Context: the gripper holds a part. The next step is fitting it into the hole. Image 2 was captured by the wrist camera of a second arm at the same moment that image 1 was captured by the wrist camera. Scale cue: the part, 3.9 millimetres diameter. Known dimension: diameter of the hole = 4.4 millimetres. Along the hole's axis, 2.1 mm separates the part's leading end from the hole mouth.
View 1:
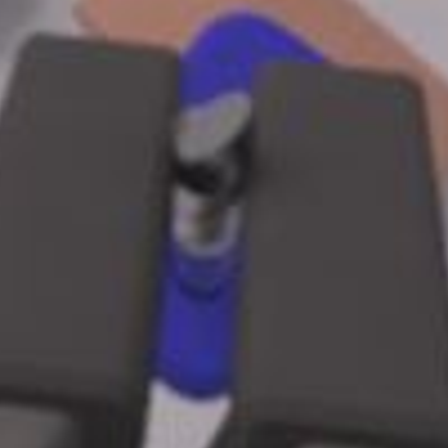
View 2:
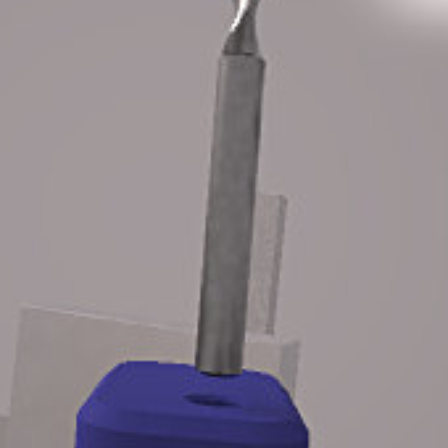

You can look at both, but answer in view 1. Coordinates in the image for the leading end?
x=202, y=265
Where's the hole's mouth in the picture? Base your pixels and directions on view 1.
x=202, y=268
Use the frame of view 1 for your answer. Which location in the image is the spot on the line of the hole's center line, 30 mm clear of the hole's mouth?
x=207, y=215
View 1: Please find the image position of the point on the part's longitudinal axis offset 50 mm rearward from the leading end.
x=212, y=153
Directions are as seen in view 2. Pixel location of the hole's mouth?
x=216, y=400
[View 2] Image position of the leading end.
x=218, y=374
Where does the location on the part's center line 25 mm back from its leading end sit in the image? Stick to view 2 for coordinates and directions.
x=241, y=64
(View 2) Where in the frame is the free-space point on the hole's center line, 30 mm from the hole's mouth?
x=244, y=28
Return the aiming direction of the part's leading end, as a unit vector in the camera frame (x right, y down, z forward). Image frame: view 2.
[-0.08, 1.00, -0.03]
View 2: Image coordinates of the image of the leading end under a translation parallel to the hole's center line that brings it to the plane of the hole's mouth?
x=216, y=400
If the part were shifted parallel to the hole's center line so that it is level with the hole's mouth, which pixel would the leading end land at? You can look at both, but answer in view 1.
x=201, y=268
